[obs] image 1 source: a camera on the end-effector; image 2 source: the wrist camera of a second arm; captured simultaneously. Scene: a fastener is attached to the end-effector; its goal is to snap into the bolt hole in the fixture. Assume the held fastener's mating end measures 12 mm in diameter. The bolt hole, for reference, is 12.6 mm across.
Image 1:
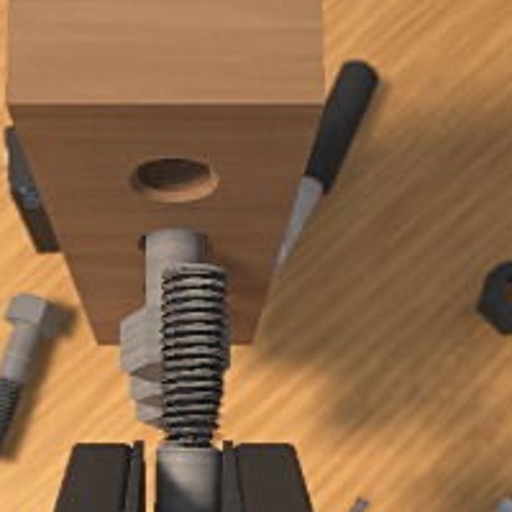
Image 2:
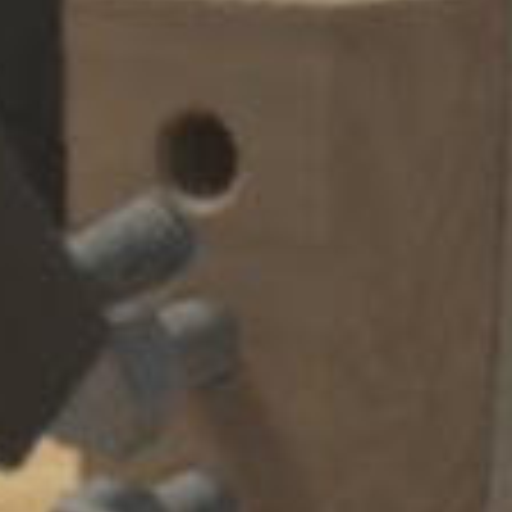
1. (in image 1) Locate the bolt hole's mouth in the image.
(173, 181)
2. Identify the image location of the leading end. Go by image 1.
(195, 271)
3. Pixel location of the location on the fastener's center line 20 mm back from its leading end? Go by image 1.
(191, 386)
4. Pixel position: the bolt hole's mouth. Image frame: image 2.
(196, 159)
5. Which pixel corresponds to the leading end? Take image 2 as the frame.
(161, 233)
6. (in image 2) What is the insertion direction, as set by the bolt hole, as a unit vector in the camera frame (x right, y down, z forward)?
[0.60, -0.34, 0.72]
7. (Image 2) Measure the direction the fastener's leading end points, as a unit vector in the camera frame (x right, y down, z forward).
[0.62, -0.45, 0.64]
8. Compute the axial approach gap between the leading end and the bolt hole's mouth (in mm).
12.7
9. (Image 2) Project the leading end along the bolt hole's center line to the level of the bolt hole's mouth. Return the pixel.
(219, 216)
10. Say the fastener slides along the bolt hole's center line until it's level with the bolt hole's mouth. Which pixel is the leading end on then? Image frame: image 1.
(194, 202)
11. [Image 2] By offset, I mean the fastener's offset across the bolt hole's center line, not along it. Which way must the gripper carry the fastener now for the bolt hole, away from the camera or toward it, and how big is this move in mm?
Away from the camera, 0.9 mm.
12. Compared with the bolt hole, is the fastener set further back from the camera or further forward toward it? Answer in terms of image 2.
Further forward
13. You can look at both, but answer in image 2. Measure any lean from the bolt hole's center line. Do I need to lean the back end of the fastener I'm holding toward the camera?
Yes.
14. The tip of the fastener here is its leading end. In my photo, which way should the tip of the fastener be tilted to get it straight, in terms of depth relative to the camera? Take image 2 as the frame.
Away from the camera
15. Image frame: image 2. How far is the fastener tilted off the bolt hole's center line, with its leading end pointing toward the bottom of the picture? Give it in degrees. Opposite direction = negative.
-6.6
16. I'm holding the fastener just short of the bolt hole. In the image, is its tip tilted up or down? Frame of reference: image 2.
Up
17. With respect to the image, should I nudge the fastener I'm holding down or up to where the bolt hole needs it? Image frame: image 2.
up
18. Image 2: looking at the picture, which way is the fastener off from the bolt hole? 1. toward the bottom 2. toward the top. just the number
1
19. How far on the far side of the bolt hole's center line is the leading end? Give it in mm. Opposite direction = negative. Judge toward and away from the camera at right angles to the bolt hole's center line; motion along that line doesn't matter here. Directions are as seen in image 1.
7.6
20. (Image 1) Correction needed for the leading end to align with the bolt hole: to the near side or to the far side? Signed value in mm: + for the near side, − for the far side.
7.6
